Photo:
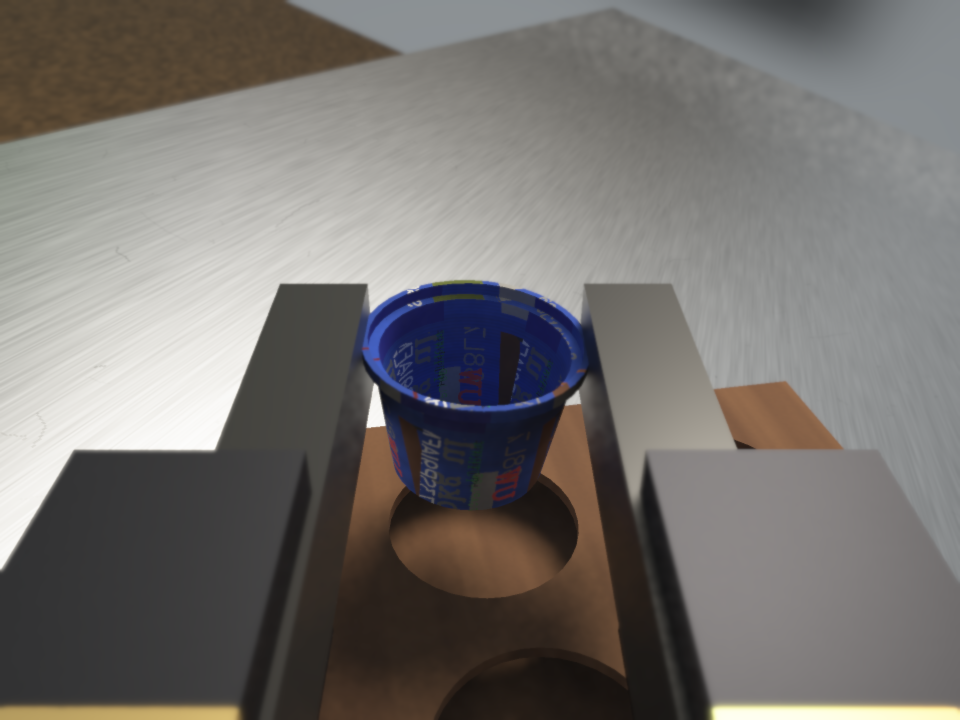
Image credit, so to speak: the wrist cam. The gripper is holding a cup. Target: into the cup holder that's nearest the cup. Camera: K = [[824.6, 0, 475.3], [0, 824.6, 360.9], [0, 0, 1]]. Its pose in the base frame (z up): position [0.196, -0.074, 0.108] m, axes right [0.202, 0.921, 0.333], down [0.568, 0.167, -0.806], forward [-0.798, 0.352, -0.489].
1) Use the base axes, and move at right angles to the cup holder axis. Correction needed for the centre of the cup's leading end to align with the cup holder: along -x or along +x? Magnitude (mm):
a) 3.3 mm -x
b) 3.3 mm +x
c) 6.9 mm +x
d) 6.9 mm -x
b

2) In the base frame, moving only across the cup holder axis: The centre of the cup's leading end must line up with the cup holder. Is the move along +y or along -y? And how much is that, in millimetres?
+y, 2.2 mm

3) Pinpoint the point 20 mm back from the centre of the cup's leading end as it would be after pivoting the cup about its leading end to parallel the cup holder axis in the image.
(469, 352)

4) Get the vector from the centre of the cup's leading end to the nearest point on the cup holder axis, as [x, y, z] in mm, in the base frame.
[3.3, 2.2, 0.7]

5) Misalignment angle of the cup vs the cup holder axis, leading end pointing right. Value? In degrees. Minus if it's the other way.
-2

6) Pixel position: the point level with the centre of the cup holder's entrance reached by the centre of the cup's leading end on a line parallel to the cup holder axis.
(466, 508)

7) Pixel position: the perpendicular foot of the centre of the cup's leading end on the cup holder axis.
(485, 467)

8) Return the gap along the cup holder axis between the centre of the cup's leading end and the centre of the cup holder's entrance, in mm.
11.9 mm

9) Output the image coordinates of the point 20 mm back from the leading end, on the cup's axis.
(475, 353)

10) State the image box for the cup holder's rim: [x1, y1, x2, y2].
[388, 457, 578, 597]

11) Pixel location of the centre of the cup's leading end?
(467, 455)

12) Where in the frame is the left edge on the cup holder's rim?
(389, 518)

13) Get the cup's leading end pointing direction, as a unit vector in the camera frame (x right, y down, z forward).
[-0.06, 0.81, 0.58]

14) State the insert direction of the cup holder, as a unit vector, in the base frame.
[0.00, 0.32, -0.95]

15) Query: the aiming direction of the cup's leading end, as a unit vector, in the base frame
[-0.02, 0.28, -0.96]

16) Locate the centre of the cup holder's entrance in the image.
(483, 521)

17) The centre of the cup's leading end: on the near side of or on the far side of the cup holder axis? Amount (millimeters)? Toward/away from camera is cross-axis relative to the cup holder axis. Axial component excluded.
far side, 2.7 mm

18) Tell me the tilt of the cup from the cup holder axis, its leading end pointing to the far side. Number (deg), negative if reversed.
1
